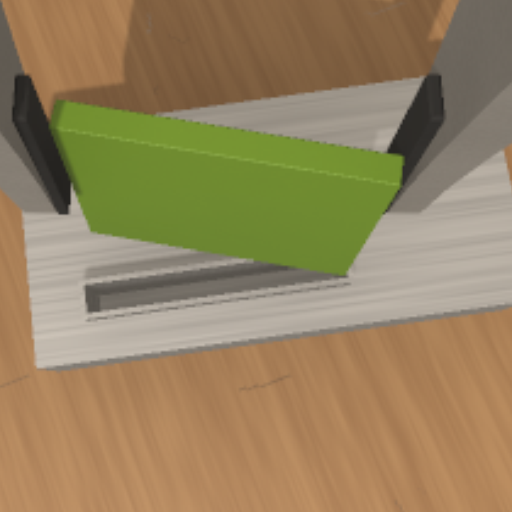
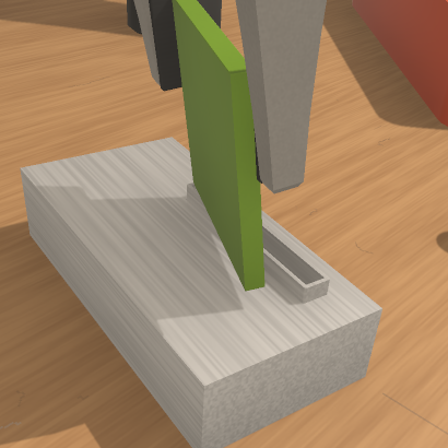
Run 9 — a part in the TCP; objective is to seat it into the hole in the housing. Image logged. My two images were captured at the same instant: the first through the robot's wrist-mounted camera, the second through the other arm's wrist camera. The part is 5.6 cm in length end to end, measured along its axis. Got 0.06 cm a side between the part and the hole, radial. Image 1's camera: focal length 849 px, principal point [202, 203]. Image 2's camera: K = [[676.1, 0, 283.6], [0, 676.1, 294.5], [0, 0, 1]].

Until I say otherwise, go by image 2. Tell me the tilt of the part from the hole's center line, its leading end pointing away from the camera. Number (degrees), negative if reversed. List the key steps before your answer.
Leading end at [225, 229]
50 mm back along its center line: [210, 54]
If it were straight, that would be at [236, 53]
The difference has a component of 2.2 px towards the camera
At about 1.44 px/mm, that's 2.2 / 1.44 = 1.5 mm
Its tail end leans asin(1.5 / 50) = 2° that way, so its leading end points away from the camera
So: 2

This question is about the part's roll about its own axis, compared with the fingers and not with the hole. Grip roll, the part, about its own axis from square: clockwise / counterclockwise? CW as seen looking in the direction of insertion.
clockwise

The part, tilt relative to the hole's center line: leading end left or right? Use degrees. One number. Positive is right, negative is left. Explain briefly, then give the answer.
Leading end at [225, 229]
50 mm back along its center line: [210, 54]
If it were straight, that would be at [236, 53]
The difference has a component of 26.1 px left
At about 4.24 px/mm, that's 26.1 / 4.24 = 6.2 mm
Its tail end leans asin(6.2 / 50) = 7° that way, so its leading end points right
So: 7

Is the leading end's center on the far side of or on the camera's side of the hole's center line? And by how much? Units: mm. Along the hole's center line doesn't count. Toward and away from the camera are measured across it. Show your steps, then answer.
Leading end at [225, 229], hole at [252, 227]
Gap along the axis ≈ 0.8 mm
Pushed straight in, it lands at [225, 232]
Its miss has a component of 6.4 px towards the camera
Scale that way ≈ 1.89 px/mm
Offset = 6.4 / 1.89 = 3.4 mm
So: camera's side, 3.4 mm

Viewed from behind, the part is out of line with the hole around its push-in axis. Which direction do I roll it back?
Counterclockwise
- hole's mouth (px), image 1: [215, 281]
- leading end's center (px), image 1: [218, 243]
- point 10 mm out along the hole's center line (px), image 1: [214, 275]
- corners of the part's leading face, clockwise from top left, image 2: [193, 183], [209, 180], [265, 287], [245, 291]
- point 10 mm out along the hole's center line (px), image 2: [255, 197]
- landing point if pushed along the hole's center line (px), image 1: [218, 243]
